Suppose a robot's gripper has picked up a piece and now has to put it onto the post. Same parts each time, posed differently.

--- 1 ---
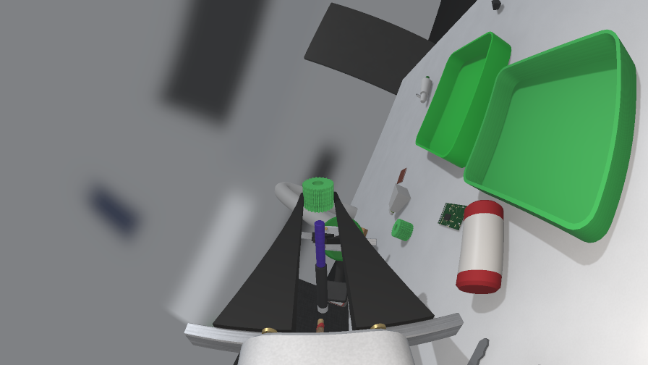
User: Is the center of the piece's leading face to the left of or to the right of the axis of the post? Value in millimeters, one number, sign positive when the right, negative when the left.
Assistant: 0.0
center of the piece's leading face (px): (318, 205)
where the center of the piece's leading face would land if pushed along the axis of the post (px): (319, 222)

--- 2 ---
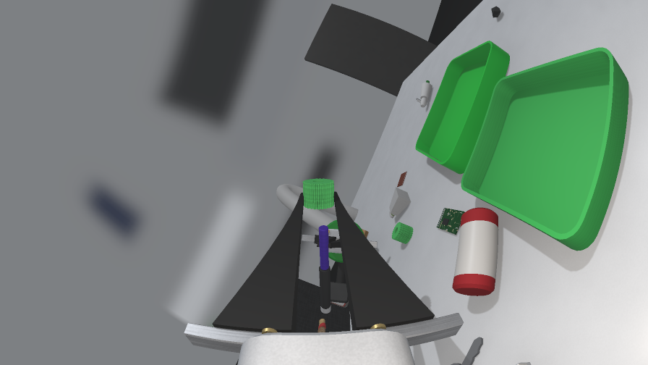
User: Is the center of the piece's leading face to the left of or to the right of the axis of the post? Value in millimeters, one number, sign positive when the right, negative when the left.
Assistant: -3.2
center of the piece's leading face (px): (318, 205)
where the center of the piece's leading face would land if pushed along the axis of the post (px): (319, 232)

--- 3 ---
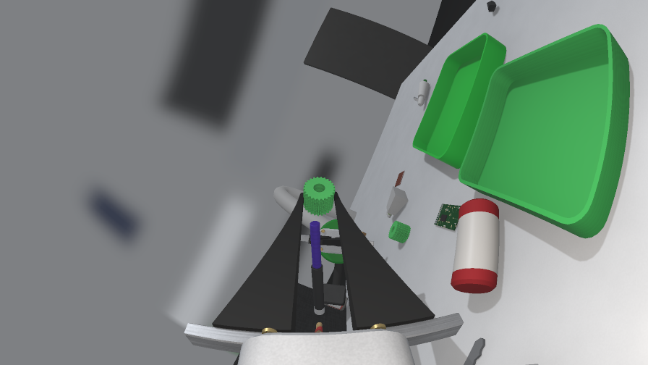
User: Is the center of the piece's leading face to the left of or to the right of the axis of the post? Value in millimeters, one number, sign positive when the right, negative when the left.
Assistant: +3.4
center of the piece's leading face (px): (318, 204)
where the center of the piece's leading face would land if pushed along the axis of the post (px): (318, 221)

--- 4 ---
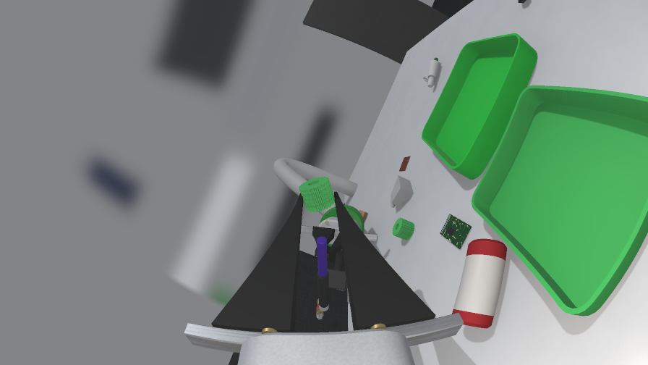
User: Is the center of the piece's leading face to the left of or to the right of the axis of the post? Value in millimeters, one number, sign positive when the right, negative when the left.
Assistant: +0.3
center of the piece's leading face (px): (321, 204)
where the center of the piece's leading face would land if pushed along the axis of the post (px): (321, 228)

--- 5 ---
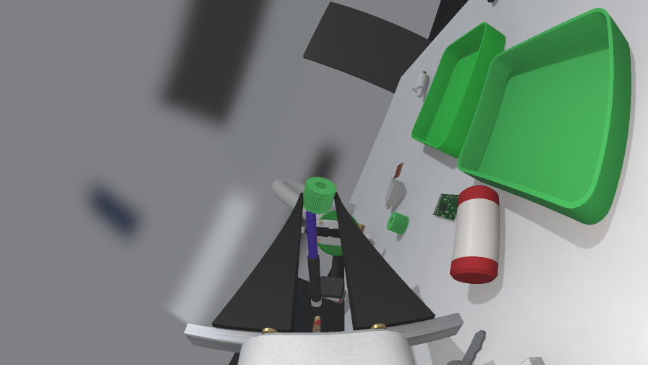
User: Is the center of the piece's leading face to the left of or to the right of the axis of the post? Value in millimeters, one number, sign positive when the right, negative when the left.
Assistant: +4.3
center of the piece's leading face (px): (316, 204)
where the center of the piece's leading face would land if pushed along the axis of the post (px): (316, 212)

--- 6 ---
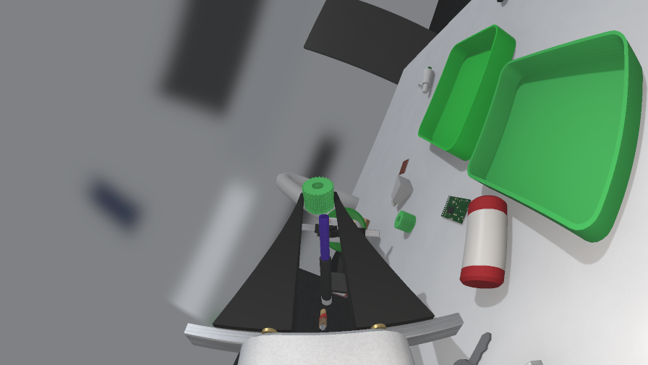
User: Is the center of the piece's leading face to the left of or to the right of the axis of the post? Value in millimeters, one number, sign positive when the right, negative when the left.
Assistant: -3.1
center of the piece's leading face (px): (319, 204)
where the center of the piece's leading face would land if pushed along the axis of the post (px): (319, 216)

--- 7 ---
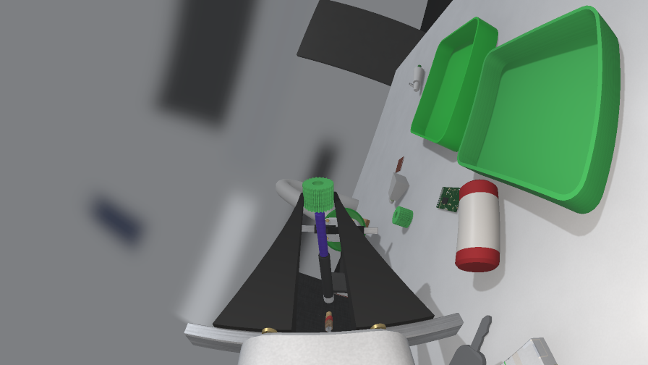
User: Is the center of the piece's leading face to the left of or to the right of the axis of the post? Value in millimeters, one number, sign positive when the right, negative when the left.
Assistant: 0.0
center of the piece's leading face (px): (318, 205)
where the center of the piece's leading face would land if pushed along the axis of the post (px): (320, 217)

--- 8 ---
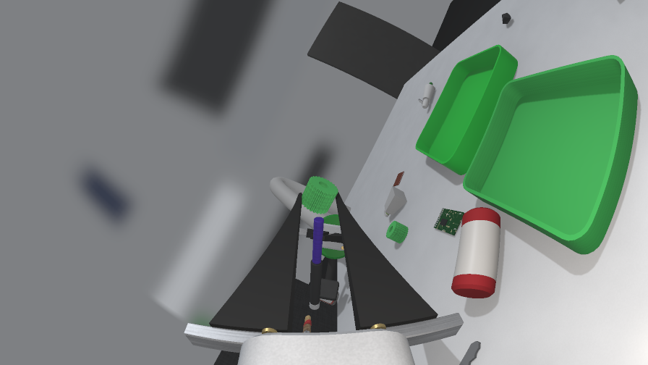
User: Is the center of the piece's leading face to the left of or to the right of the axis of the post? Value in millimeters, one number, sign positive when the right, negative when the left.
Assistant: -4.1
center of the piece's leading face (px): (314, 204)
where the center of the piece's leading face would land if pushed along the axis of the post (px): (313, 220)
